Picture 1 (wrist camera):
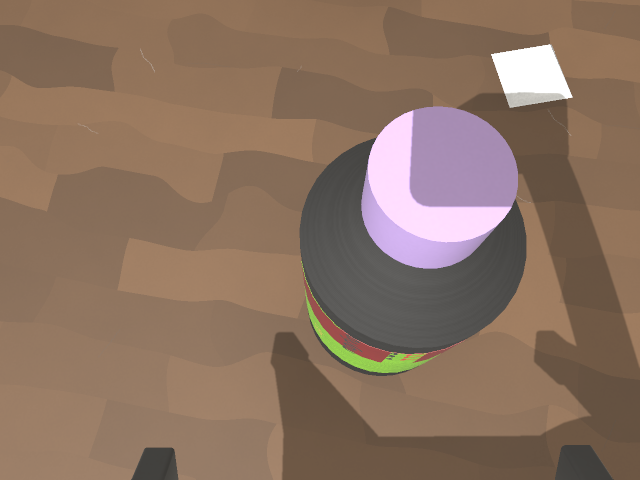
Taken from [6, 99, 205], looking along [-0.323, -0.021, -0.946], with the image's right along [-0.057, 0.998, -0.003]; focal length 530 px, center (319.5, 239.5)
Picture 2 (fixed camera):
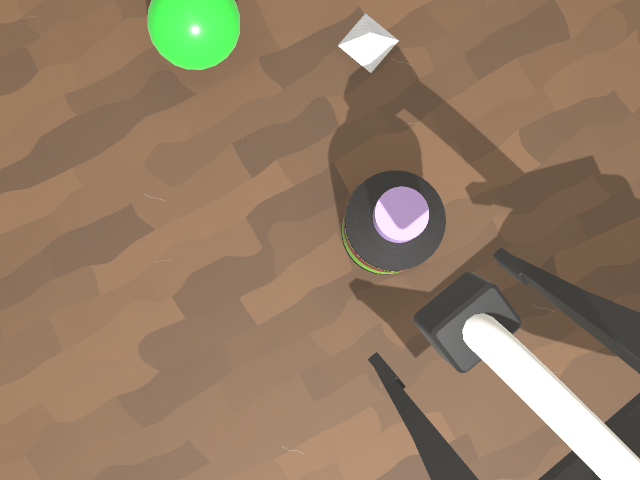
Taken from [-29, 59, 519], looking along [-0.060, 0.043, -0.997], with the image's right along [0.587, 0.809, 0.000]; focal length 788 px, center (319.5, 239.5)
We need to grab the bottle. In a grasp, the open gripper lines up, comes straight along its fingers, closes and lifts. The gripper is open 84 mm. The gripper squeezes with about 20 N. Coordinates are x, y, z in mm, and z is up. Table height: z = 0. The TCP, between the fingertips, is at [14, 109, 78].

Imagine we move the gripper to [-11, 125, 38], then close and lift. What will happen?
A finger catches its edge, and pushes it aside.

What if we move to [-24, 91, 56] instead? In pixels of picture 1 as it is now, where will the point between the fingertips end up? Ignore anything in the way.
[300, 308]

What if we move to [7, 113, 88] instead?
[388, 428]
